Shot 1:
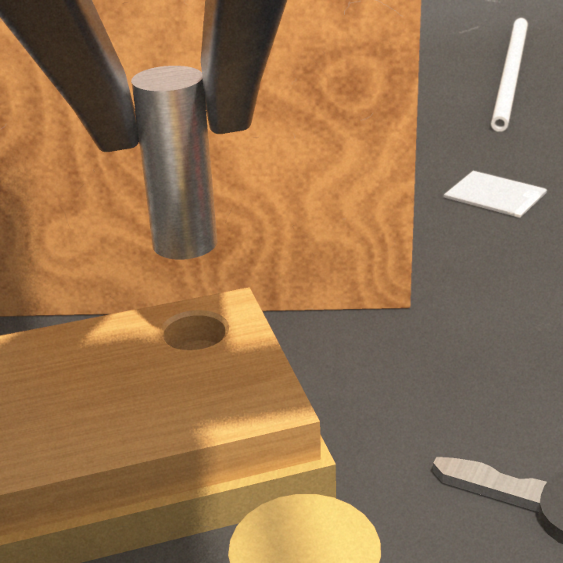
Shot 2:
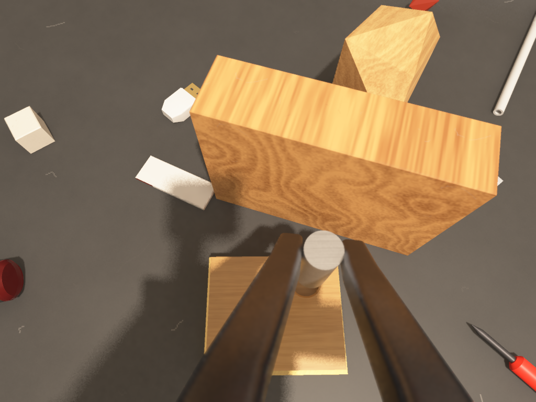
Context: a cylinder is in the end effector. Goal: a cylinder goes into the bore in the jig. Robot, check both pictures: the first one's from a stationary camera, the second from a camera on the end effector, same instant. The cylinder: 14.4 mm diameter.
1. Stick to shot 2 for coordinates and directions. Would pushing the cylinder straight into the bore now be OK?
Yes. It's lined up and straight, so guide it straight in.
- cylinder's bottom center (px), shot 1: (184, 242)
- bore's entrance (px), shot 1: (194, 329)
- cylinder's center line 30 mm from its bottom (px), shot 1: (171, 115)
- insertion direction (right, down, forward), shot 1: [0.04, 0.85, 0.53]
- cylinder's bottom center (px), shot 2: (311, 272)
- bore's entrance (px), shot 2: (305, 281)
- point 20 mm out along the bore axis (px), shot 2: (310, 273)
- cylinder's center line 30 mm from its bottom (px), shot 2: (320, 255)
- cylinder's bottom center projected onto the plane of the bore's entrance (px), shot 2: (305, 281)
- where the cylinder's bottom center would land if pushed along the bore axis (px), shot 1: (194, 329)
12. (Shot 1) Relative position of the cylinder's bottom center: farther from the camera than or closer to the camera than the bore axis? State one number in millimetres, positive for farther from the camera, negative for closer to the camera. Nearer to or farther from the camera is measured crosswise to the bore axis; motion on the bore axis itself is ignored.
0.0
